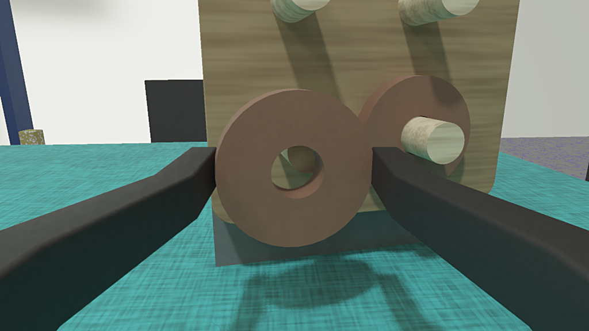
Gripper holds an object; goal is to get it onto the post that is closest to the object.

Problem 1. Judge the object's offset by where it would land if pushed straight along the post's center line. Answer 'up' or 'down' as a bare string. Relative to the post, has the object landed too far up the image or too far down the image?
down

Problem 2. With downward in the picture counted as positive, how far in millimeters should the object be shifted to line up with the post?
-3.8 mm

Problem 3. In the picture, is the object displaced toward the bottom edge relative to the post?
Yes

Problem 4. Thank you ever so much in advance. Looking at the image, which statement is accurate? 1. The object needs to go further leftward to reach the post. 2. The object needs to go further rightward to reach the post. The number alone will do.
2
